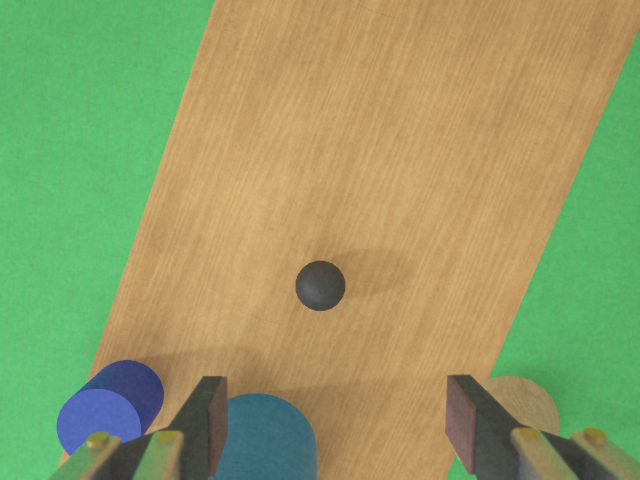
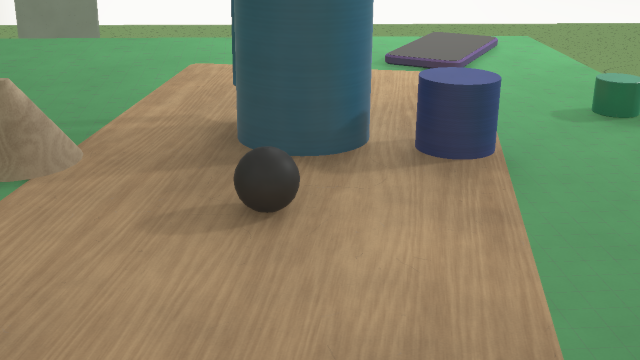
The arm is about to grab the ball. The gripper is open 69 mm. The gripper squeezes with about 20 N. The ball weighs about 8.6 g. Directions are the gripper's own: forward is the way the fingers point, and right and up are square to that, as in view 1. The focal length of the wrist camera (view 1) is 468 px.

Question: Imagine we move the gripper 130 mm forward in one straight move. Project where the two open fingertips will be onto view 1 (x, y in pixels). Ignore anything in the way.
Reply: [264, 302] and [381, 302]

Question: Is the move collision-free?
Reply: Yes.

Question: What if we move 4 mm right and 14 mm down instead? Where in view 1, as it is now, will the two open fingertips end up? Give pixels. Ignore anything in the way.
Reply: [241, 446] and [457, 444]

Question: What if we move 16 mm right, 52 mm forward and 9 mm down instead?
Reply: [285, 367] and [445, 366]

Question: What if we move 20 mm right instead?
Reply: [291, 404] and [507, 403]

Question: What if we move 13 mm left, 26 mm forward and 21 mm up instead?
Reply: [204, 318] and [393, 317]

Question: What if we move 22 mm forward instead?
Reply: [237, 377] and [428, 376]

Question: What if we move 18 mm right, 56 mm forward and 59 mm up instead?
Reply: [290, 209] and [453, 210]

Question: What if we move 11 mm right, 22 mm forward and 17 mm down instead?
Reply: [269, 420] and [456, 419]

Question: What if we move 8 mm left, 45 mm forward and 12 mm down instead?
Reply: [226, 381] and [392, 380]
